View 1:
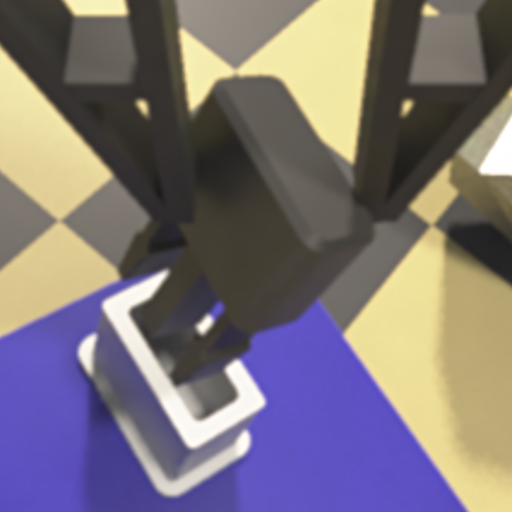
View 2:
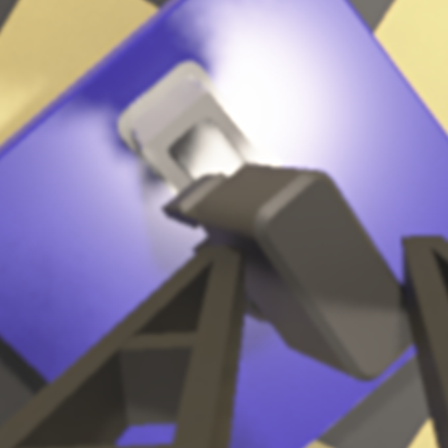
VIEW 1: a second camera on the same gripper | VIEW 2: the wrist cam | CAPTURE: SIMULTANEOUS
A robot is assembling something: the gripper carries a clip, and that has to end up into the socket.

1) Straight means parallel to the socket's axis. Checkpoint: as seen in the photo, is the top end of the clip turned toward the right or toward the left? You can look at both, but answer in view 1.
right

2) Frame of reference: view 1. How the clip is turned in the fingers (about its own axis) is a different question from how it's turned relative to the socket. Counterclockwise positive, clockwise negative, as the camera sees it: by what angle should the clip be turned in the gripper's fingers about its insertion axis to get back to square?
-32°

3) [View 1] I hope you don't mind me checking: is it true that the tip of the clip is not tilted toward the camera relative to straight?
No

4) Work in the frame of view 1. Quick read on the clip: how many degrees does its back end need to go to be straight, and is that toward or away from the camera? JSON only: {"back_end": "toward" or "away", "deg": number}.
{"back_end": "toward", "deg": 12}

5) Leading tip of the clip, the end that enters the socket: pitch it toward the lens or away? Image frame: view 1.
Away

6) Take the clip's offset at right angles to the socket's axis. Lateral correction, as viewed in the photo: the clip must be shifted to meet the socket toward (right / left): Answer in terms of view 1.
Right

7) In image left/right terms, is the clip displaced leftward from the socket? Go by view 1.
Yes

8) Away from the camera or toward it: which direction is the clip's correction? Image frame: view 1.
Away from the camera.

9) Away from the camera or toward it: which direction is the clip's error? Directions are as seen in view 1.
Toward the camera.

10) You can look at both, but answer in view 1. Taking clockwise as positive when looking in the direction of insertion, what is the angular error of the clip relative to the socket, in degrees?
6°
